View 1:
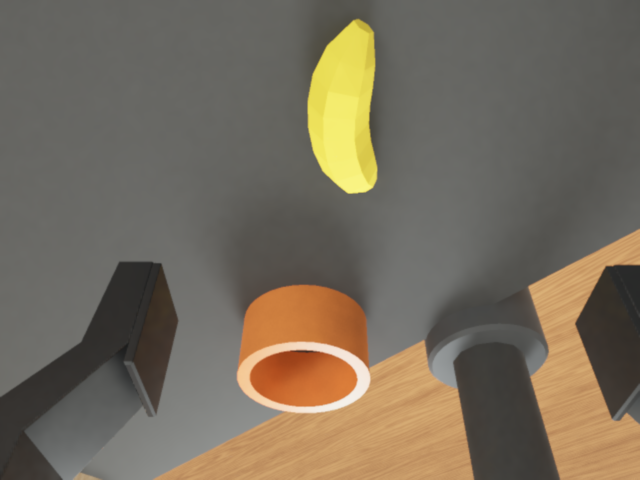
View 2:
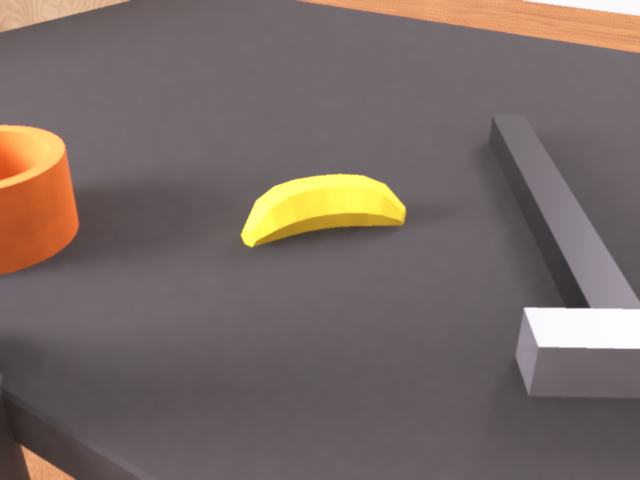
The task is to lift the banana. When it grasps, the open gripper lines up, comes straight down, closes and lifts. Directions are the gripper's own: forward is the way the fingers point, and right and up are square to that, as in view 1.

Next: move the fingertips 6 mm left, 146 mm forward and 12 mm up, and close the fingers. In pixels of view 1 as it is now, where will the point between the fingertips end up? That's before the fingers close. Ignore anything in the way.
(345, 15)

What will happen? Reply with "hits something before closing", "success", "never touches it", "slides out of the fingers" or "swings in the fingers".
never touches it
